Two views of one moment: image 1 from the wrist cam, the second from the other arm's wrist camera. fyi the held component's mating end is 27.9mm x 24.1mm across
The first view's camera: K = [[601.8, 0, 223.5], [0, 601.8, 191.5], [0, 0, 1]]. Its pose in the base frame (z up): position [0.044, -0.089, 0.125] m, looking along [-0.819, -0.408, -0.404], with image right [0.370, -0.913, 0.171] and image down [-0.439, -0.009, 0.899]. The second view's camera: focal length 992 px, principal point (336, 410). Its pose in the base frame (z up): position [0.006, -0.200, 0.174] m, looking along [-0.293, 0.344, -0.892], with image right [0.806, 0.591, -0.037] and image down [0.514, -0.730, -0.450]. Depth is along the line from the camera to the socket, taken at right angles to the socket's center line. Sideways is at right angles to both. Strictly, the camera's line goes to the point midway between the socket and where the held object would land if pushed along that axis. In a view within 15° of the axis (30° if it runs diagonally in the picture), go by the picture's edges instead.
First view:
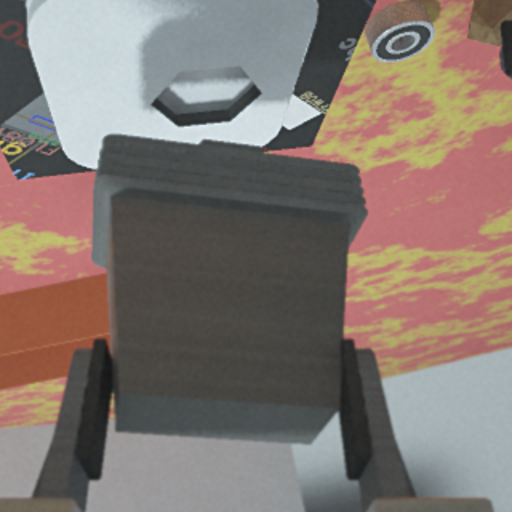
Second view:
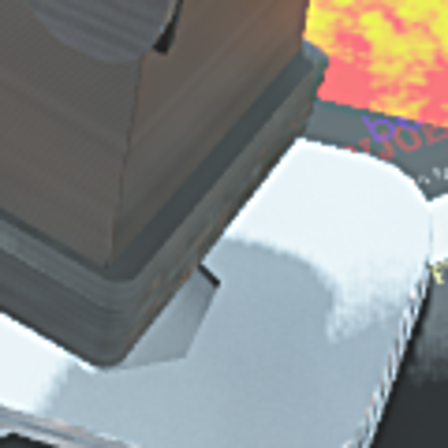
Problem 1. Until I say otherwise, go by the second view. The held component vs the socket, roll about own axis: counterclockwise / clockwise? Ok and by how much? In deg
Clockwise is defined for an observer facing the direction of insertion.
Clockwise, 7°

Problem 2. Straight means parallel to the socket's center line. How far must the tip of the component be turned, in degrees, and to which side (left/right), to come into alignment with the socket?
20 degrees, right

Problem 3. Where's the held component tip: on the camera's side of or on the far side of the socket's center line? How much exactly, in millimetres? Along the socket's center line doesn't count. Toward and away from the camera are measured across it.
Camera's side, 2.3 mm

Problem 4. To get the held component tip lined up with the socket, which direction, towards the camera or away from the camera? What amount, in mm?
Away, 2.3 mm

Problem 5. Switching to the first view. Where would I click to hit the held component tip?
(223, 175)

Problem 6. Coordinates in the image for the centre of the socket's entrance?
(207, 98)

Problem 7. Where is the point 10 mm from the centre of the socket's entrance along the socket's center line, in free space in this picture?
(213, 130)

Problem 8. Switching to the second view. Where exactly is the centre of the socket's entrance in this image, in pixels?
(129, 298)

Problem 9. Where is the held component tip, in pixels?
(114, 207)

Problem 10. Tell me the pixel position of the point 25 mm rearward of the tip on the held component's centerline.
(138, 69)

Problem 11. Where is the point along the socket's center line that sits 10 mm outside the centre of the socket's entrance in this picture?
(115, 263)

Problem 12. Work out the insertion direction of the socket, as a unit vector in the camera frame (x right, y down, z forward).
[0.04, 0.45, 0.89]

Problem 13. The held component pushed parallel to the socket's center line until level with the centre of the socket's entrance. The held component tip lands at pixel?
(150, 303)

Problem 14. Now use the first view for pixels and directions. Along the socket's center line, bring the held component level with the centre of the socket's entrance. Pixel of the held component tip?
(207, 91)

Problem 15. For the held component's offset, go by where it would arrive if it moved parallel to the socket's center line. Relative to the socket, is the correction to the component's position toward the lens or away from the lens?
Away from the lens

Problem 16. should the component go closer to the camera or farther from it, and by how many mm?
farther from the camera, 3.7 mm
